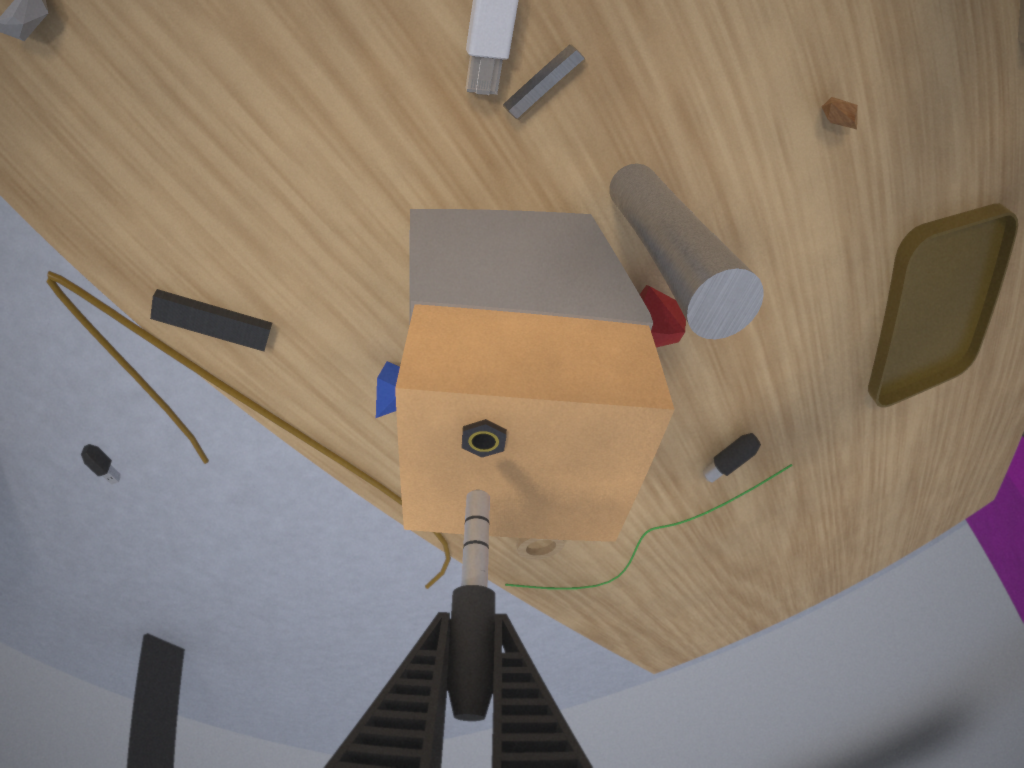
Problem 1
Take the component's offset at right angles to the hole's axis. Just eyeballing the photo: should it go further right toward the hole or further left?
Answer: It should go further right.

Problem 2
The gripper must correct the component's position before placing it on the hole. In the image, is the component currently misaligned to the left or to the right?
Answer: To the left

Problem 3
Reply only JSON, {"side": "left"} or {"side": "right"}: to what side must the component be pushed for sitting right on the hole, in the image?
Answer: {"side": "right"}
